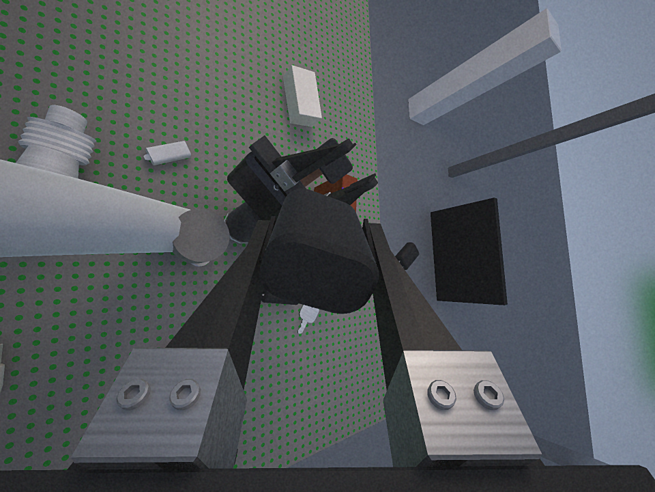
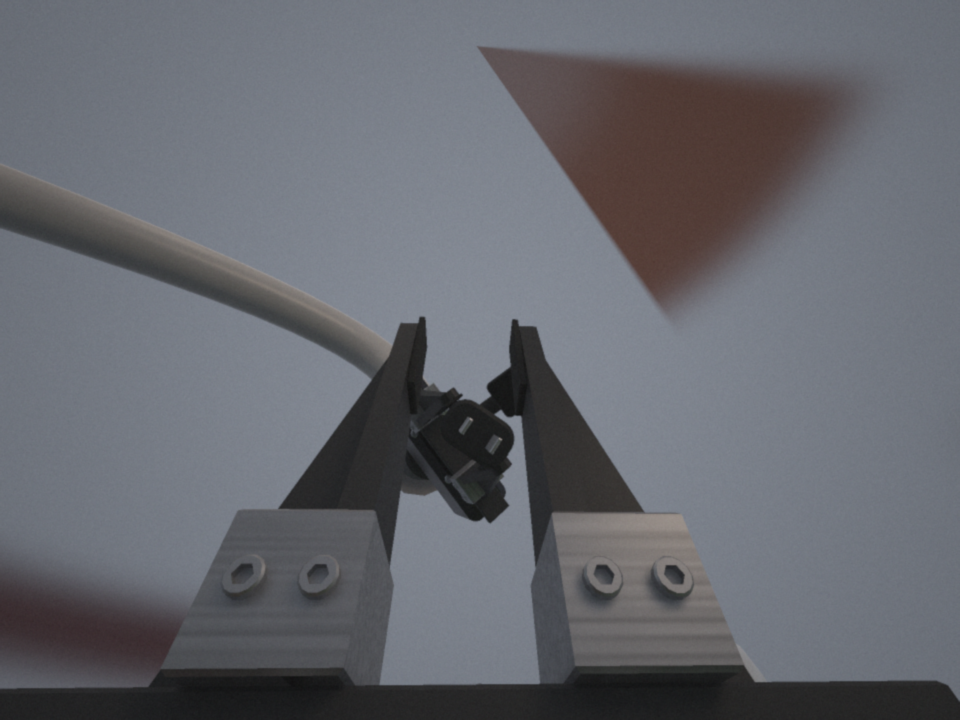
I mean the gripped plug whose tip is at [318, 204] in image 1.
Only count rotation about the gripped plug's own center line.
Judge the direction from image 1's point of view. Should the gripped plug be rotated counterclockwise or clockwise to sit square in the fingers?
counterclockwise
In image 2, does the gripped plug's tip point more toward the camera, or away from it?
toward
